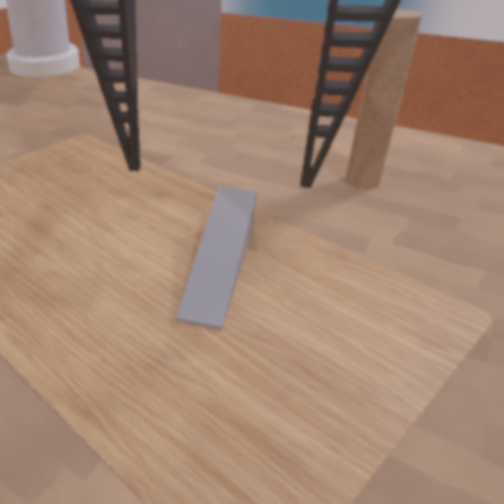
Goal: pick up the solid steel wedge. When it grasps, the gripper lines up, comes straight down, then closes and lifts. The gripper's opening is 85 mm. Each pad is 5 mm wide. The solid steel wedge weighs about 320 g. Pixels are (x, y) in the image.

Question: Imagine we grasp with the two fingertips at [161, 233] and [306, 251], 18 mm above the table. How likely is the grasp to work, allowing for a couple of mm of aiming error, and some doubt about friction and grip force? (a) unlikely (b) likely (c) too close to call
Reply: c
